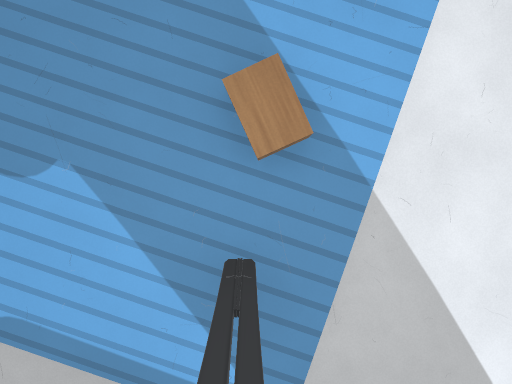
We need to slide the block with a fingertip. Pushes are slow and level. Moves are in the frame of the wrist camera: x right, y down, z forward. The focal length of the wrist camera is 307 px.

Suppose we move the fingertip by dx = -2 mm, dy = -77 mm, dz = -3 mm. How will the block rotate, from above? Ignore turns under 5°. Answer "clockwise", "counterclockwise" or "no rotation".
clockwise

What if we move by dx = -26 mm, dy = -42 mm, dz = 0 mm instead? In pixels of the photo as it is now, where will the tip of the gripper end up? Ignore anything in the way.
(180, 165)

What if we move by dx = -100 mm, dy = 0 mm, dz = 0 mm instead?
(7, 262)
